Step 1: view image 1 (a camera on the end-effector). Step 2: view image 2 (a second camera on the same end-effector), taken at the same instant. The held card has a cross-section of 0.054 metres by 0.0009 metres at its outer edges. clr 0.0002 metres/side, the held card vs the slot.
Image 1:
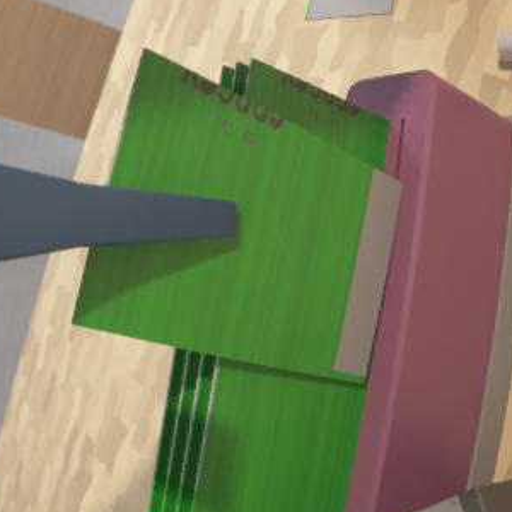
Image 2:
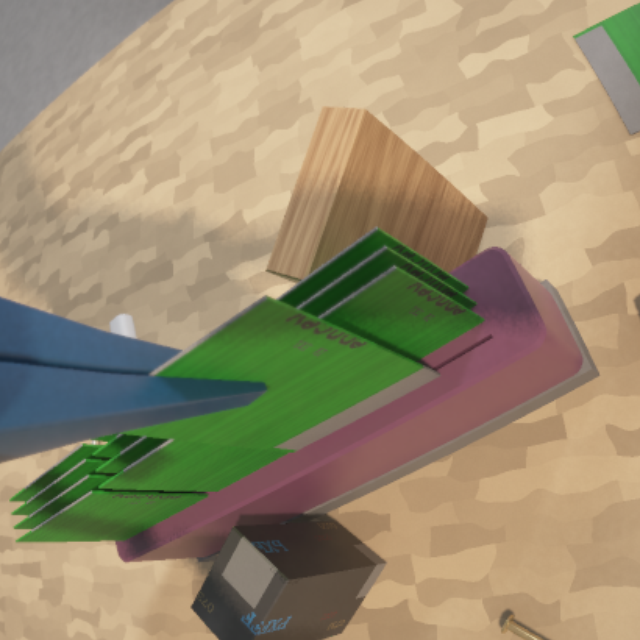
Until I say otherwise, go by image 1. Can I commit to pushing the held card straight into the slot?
No. Tilt the held card's rear end 5° down in the image, pivoting on its tip. Shift the held card 17.7 mm up in the image and 5.5 mm away from the camera. Then slide it straight in.
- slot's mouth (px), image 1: (391, 215)
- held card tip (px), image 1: (384, 282)
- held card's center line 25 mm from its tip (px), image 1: (323, 259)
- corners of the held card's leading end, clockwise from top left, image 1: (400, 188), (402, 188), (365, 378), (362, 378)
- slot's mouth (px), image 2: (413, 381)
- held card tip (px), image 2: (363, 415)
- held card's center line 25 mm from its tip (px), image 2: (321, 405)
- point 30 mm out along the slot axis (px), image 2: (359, 364)
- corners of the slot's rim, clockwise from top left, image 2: (344, 418), (487, 335), (489, 339), (345, 421)
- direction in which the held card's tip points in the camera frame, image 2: [0.60, 0.14, 0.79]
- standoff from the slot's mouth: 2.3 mm
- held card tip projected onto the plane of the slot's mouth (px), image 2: (367, 416)
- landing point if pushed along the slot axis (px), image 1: (389, 283)
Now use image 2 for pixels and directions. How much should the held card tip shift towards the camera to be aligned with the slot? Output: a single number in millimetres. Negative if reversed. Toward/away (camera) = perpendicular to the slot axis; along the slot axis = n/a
13.0
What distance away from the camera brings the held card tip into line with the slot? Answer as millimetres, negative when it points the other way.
-13.0
